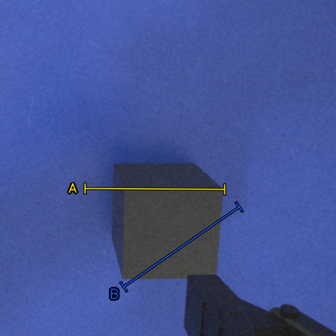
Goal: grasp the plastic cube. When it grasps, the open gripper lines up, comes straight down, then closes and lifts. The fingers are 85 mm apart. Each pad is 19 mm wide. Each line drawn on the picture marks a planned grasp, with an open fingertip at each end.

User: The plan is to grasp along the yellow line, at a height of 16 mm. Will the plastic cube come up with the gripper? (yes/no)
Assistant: yes
